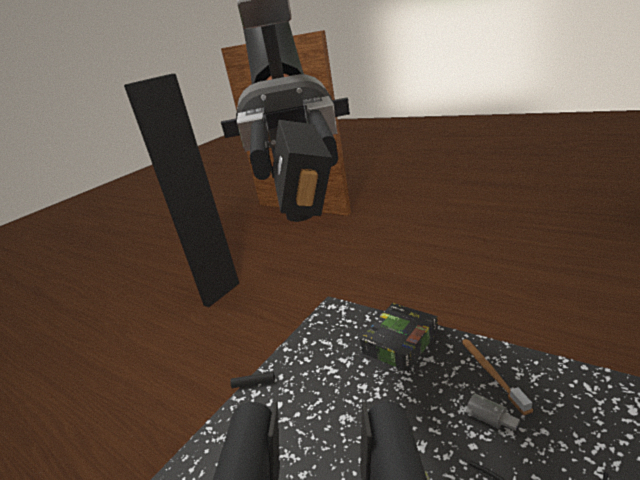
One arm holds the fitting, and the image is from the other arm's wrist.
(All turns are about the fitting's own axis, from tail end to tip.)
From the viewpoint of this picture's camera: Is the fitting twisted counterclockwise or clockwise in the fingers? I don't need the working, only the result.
clockwise
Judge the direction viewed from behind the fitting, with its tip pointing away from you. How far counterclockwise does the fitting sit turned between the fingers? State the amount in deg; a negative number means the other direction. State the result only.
+18.9
